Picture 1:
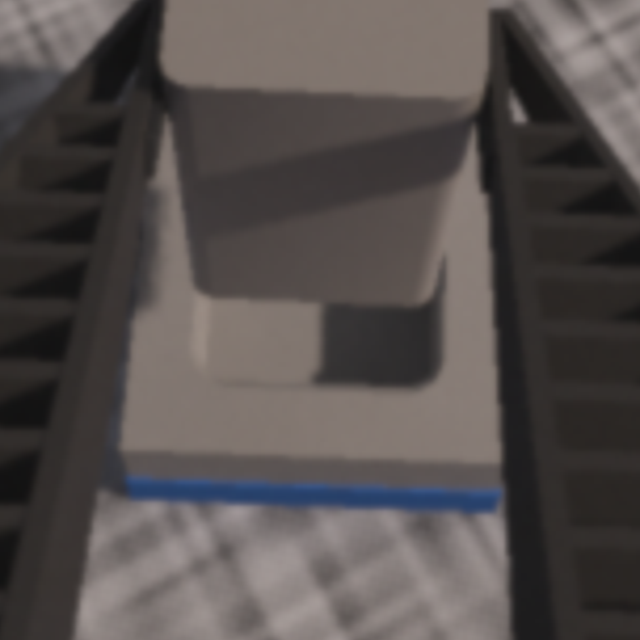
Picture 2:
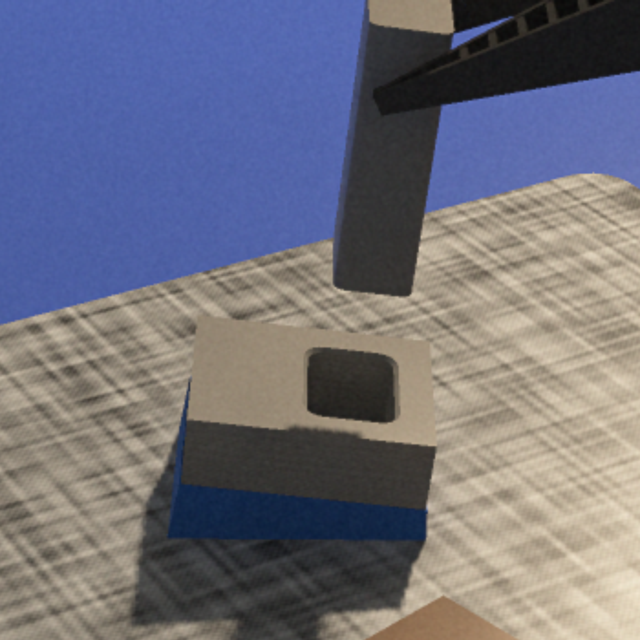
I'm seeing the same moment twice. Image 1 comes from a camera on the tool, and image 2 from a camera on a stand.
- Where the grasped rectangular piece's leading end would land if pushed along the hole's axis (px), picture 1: (312, 306)
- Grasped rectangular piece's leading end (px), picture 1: (316, 226)
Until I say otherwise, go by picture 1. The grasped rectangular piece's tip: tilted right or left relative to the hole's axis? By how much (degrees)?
0°
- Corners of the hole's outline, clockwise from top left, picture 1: (210, 220), (438, 229), (435, 386), (196, 377)
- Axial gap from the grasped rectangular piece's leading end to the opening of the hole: 31 mm
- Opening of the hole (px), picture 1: (320, 301)
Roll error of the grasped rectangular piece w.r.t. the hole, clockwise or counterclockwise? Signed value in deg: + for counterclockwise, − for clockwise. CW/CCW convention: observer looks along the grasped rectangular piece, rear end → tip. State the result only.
0
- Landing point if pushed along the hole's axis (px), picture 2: (354, 386)
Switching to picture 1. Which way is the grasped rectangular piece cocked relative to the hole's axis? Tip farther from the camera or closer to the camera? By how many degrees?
0°
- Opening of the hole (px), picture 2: (351, 384)
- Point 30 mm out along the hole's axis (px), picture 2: (368, 266)
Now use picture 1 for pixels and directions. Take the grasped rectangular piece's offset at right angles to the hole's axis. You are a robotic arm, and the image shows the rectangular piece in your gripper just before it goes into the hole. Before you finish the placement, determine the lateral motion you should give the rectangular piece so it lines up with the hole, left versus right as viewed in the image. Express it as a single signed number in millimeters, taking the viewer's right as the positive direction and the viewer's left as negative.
+1 mm
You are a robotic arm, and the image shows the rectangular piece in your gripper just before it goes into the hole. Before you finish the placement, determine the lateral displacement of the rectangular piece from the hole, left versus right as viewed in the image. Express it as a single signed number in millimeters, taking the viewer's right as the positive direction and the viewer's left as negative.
-1 mm
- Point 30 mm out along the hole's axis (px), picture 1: (325, 224)
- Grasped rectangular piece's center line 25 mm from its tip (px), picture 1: (320, 144)
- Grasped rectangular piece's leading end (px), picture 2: (371, 265)
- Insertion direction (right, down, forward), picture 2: [-0.14, 0.78, 0.61]
